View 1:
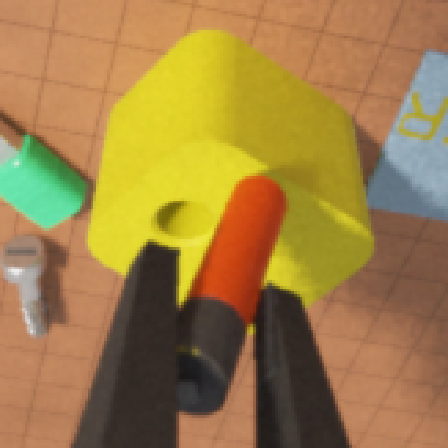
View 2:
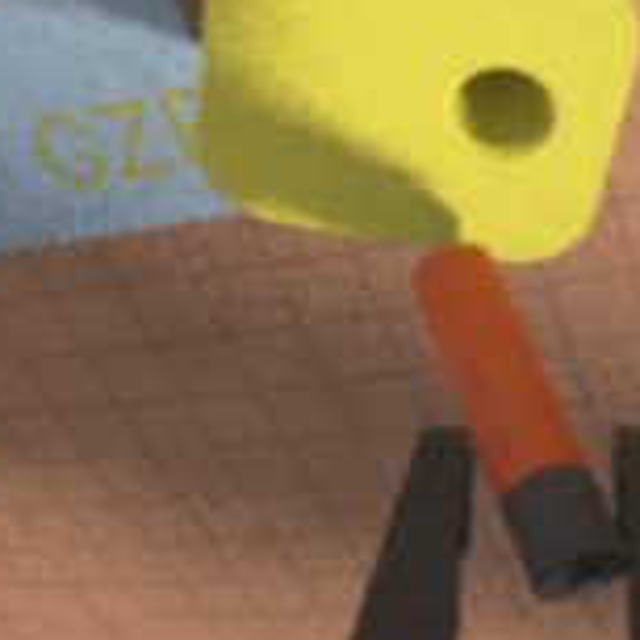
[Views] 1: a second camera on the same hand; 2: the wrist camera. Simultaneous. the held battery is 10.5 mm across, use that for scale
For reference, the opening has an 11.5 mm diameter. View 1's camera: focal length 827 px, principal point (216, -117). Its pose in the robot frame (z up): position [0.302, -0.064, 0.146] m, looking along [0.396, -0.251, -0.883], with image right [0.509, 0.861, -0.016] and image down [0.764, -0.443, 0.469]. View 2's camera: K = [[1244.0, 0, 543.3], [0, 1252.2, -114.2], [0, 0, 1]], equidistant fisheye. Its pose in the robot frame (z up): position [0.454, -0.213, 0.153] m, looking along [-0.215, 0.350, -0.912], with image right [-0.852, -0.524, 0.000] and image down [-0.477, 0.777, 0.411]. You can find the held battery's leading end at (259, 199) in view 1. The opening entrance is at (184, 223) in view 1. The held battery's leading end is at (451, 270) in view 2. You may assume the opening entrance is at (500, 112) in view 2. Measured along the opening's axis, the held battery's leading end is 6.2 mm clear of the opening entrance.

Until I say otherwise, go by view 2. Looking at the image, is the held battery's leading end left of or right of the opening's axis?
left
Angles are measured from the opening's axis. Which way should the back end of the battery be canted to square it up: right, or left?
It should be canted left.
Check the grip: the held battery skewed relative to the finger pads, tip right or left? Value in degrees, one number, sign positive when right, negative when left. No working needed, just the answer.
-20
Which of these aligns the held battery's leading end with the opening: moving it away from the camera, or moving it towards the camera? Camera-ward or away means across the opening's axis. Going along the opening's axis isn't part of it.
towards
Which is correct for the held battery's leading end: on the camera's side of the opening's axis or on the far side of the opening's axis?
far side
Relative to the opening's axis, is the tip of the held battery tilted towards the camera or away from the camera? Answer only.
towards
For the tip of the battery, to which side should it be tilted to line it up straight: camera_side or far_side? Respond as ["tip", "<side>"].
["tip", "far_side"]
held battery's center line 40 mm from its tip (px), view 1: (197, 362)
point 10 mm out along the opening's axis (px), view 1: (182, 268)
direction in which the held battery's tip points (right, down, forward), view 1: [0.26, -0.19, 0.95]
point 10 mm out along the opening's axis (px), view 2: (497, 164)
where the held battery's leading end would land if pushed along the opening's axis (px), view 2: (454, 237)
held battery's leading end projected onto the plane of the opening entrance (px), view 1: (258, 173)
